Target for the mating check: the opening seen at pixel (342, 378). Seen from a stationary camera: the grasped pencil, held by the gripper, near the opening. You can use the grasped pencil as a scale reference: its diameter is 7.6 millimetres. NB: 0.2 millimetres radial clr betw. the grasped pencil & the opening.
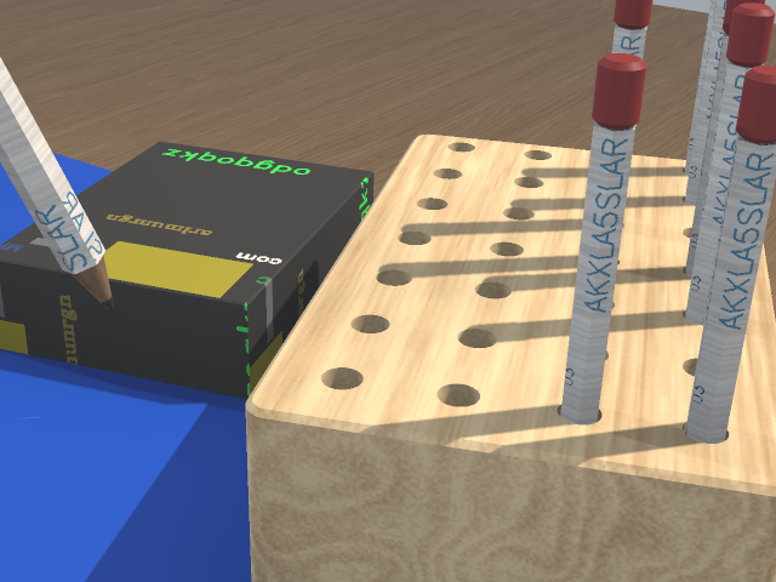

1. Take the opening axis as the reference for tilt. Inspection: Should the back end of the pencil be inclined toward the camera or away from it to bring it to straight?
The back end should be inclined 6° away from the camera.
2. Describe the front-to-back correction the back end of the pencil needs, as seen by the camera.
Leaning away from the camera
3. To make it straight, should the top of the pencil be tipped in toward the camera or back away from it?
It should be tipped 6 degrees back away from the camera.
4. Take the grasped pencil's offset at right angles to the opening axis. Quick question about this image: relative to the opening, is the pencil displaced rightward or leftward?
It's displaced leftward.
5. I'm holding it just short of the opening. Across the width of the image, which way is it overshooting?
To the left.
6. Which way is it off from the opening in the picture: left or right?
Left
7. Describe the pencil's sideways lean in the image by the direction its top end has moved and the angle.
Left, 20°
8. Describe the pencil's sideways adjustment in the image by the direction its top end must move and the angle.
Right, 20°
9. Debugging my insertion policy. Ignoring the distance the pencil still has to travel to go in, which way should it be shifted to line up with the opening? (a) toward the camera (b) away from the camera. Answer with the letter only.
b
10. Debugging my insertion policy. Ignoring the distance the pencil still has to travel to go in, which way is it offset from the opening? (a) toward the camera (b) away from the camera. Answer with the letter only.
a
